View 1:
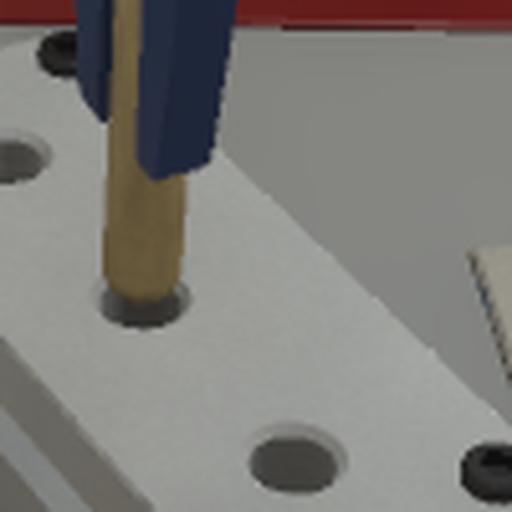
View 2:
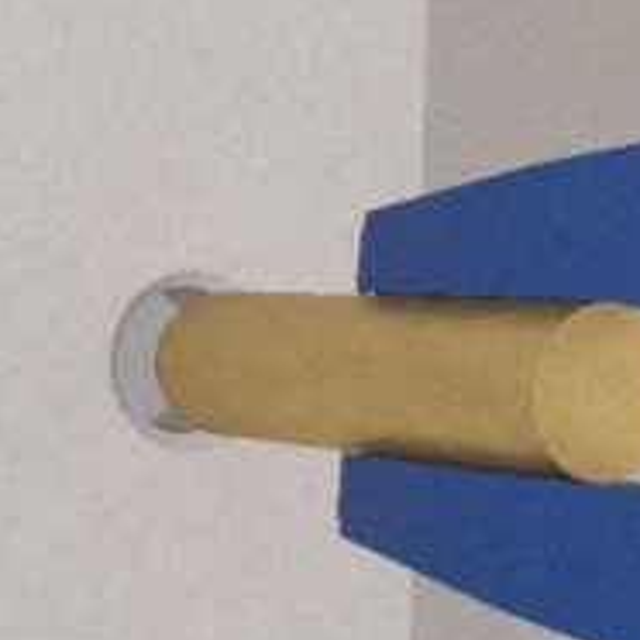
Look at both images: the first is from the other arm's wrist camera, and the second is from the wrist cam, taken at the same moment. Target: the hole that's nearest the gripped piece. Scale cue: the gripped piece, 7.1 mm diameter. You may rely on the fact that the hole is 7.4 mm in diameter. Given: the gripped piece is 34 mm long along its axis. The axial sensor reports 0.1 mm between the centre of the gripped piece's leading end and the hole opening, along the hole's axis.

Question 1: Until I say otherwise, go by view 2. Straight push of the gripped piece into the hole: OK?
Yes. It's lined up and straight, so slide it straight in.

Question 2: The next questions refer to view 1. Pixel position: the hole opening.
[140, 297]

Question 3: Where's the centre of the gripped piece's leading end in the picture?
[140, 295]

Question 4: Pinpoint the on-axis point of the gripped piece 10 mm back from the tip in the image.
[145, 203]

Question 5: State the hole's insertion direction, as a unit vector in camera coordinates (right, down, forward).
[-0.05, 0.88, 0.47]

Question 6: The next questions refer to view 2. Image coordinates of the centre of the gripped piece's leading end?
[194, 360]

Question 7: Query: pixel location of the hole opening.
[192, 360]

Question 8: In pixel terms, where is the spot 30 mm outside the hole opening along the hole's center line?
[548, 388]

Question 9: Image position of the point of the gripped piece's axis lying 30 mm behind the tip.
[550, 388]

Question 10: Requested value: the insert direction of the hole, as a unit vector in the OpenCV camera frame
[-0.61, 0.01, 0.79]

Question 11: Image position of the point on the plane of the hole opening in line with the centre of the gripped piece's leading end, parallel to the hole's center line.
[192, 360]

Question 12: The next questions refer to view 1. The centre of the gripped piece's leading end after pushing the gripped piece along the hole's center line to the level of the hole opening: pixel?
[140, 297]

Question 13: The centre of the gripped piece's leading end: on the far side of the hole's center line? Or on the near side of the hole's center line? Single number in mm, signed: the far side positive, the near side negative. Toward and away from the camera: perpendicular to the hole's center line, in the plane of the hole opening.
0.0
